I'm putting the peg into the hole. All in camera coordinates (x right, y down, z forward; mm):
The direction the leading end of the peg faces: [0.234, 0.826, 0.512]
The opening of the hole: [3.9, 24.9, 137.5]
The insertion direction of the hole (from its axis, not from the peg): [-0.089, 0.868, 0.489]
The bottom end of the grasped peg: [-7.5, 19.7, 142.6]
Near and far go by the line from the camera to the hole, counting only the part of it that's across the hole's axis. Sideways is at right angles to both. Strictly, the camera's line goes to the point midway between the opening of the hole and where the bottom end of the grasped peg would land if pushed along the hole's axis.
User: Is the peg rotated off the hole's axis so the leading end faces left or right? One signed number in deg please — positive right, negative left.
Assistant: 18
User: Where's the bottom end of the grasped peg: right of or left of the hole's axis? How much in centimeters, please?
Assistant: Left, 1.18 cm
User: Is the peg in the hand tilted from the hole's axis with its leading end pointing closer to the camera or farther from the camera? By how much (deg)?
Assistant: Farther, 4°
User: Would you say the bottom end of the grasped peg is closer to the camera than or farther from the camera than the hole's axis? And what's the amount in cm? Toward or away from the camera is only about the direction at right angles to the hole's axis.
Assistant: Farther, 0.64 cm
